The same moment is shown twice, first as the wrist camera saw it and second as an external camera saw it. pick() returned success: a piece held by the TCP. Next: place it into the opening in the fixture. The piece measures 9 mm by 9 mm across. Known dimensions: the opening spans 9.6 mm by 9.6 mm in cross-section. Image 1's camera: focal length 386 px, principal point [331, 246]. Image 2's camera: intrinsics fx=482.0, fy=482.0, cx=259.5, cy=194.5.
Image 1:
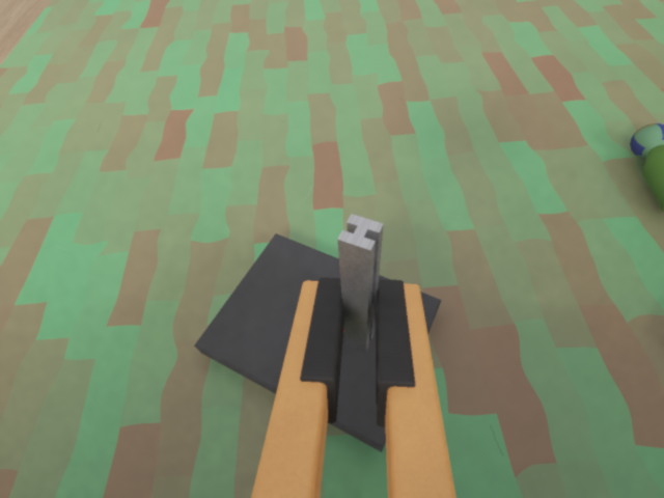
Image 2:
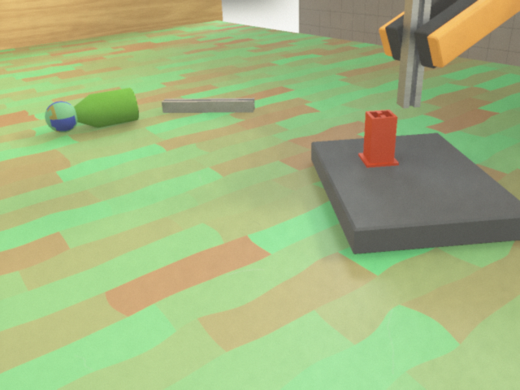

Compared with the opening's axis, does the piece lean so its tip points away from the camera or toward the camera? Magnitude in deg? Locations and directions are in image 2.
0.0°
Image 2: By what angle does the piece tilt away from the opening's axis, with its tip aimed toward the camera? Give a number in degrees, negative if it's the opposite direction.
0.0
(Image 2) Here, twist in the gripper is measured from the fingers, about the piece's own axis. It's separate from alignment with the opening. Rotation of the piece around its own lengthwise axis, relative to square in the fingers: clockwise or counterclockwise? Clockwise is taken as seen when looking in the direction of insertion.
clockwise
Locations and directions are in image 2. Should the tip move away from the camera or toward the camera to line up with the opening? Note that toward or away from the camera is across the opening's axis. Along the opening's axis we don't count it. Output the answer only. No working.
toward
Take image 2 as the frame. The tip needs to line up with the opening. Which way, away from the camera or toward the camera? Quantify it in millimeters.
toward, 15.4 mm
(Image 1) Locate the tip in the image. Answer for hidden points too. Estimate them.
[359, 339]
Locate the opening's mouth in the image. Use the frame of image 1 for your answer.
[355, 296]
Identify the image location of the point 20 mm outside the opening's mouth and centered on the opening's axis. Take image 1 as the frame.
[355, 273]
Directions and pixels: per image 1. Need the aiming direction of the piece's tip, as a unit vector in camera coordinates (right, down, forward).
[0.06, 0.57, 0.82]
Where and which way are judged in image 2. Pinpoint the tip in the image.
[408, 105]
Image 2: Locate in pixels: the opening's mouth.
[381, 114]
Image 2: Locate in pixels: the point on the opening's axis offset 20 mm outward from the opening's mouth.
[383, 74]
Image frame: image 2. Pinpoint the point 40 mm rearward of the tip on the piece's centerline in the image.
[415, 24]
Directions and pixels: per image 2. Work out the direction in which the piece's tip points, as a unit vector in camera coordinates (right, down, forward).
[0.05, 0.89, 0.45]
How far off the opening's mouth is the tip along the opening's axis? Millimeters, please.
0.4 mm
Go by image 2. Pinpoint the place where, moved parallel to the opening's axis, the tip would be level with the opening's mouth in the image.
[408, 106]
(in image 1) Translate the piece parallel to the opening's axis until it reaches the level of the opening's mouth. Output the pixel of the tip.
[359, 339]
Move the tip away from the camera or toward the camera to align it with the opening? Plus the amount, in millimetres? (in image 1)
away, 20.0 mm
